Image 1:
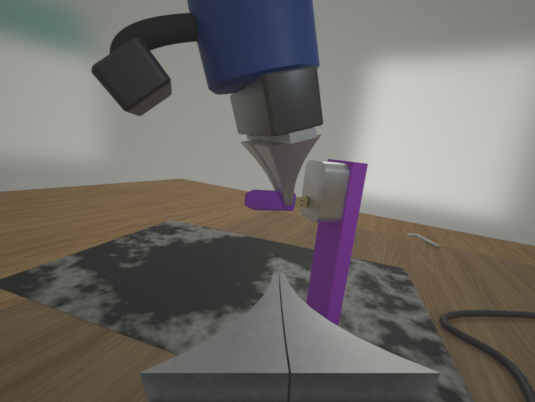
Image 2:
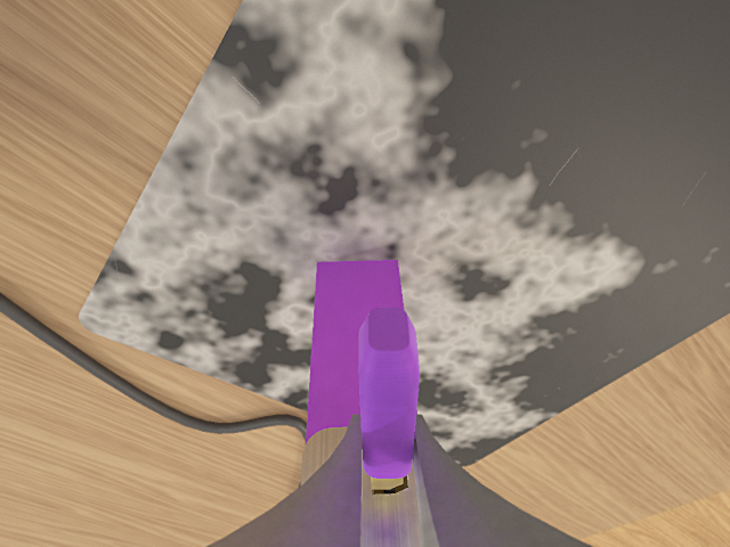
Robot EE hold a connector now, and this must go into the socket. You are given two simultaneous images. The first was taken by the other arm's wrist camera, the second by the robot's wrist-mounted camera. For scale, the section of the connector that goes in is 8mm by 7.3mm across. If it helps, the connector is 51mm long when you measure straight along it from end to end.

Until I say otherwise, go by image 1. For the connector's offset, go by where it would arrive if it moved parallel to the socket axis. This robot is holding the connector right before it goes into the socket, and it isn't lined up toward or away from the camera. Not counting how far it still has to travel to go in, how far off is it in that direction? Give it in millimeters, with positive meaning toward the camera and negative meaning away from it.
+0.7 mm

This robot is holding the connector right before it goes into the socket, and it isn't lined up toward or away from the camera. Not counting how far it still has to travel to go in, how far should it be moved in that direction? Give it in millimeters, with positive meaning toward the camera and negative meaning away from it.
-0.7 mm
